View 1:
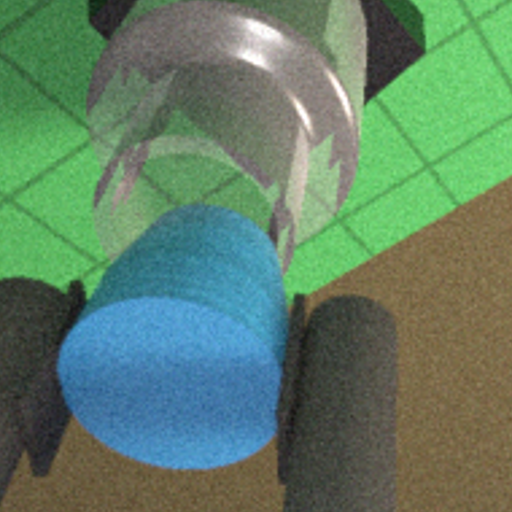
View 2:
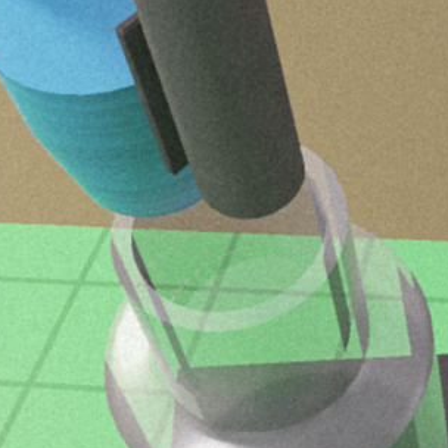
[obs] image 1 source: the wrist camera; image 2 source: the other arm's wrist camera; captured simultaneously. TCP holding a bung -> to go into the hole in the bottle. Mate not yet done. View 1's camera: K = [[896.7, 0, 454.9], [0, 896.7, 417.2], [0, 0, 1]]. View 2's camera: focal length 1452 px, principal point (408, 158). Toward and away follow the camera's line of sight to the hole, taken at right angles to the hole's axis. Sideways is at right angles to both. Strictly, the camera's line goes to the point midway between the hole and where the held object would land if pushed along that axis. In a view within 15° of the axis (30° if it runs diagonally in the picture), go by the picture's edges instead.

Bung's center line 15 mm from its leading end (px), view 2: (131, 82)
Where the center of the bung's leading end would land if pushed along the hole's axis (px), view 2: (183, 222)
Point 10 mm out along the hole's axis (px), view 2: (215, 187)
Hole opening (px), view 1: (195, 229)
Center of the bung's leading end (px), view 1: (211, 265)
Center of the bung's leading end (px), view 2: (156, 151)
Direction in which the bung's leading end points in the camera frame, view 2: [0.08, 0.59, 0.81]
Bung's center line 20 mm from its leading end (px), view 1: (189, 340)
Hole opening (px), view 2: (228, 226)
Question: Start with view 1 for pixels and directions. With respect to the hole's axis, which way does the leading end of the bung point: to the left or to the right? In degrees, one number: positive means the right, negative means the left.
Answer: 0
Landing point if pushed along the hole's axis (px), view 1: (226, 211)
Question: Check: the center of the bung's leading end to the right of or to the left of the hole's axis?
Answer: Right
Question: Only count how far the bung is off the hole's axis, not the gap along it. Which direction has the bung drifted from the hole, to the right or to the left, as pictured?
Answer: It has drifted to the right.
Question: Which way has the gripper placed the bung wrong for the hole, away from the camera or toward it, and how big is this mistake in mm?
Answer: Toward the camera, 6 mm.
